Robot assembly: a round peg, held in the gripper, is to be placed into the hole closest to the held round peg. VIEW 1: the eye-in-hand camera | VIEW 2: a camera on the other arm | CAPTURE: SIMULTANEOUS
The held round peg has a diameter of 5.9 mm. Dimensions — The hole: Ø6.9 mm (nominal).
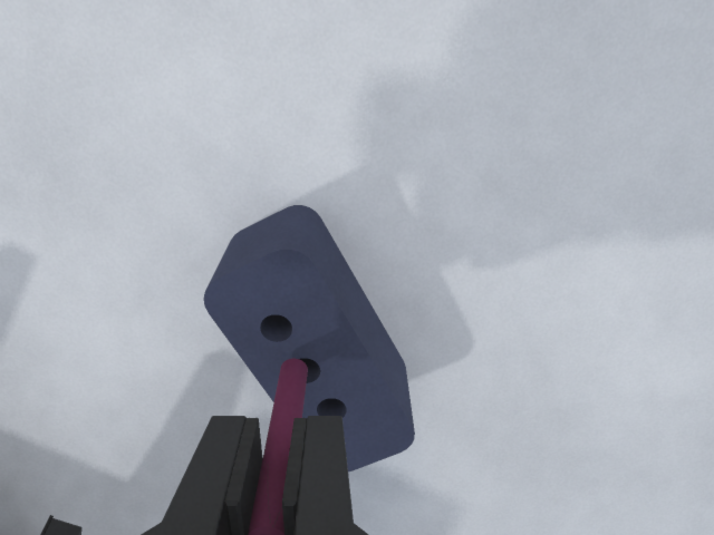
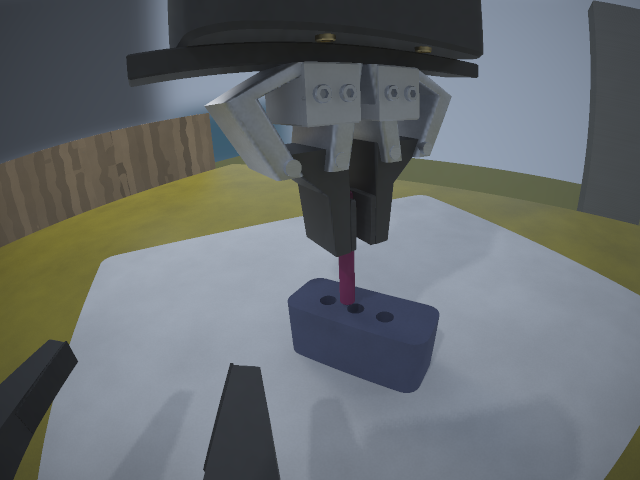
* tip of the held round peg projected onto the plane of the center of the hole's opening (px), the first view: (295, 361)
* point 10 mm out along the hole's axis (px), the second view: (355, 287)
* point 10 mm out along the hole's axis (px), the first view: (301, 400)
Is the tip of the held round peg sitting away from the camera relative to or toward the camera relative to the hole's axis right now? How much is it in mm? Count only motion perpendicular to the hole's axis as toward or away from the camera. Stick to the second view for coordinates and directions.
away, 1.0 mm
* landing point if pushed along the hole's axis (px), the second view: (347, 307)
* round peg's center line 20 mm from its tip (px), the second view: (346, 256)
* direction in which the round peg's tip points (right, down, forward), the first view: [-0.01, -0.42, 0.91]
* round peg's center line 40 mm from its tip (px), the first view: (270, 521)
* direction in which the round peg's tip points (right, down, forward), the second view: [0.06, 0.92, 0.39]
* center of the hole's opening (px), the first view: (305, 370)
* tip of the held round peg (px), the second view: (347, 302)
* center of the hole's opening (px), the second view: (355, 308)
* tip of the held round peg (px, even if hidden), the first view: (294, 367)
